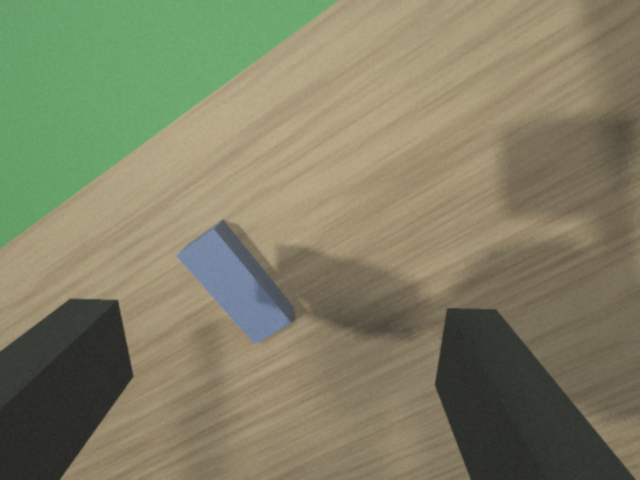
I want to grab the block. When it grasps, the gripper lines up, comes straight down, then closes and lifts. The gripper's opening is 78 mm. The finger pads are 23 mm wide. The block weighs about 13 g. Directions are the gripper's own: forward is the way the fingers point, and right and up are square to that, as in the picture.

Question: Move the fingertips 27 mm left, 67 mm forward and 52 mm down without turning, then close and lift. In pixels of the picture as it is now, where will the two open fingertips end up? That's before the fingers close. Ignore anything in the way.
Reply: (161, 345) and (325, 349)

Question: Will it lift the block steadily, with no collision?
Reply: No.

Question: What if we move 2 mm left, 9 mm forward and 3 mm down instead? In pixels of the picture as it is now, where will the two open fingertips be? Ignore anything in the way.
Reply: (138, 328) and (422, 335)

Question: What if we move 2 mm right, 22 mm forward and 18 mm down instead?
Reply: (179, 345) and (420, 351)

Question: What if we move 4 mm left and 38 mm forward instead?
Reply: (172, 273) and (397, 278)

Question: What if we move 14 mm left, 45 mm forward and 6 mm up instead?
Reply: (150, 248) and (367, 253)
